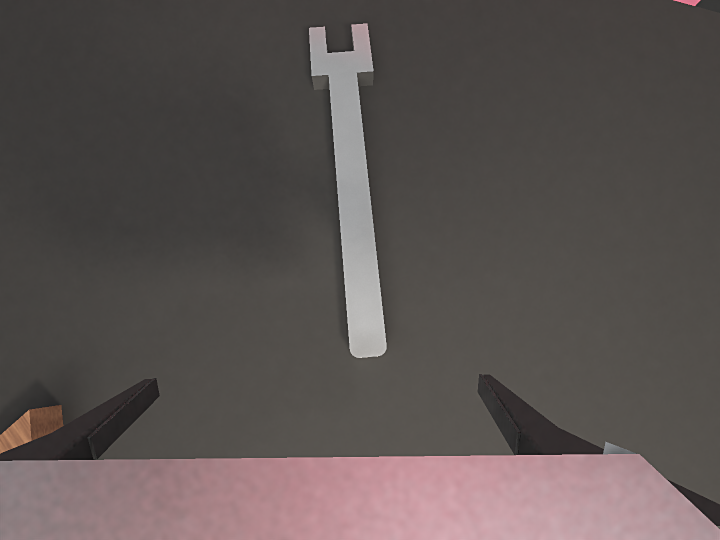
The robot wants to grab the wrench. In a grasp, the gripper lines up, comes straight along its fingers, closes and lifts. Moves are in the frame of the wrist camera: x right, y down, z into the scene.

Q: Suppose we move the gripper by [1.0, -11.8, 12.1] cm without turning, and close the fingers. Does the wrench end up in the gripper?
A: Yes
